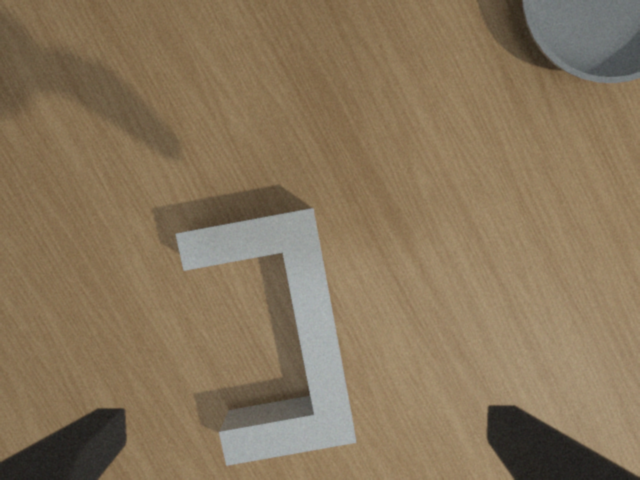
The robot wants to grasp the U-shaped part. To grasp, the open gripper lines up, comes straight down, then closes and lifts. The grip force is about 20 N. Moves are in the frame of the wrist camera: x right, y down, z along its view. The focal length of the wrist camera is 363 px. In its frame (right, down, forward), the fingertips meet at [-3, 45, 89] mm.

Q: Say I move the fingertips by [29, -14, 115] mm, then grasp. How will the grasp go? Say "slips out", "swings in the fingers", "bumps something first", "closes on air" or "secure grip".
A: secure grip

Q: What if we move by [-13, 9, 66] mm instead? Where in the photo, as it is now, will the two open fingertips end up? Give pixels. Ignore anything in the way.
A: [179, 366] and [386, 364]

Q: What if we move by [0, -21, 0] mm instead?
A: [126, 340] and [486, 338]

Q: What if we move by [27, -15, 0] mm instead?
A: [236, 364] and [597, 361]
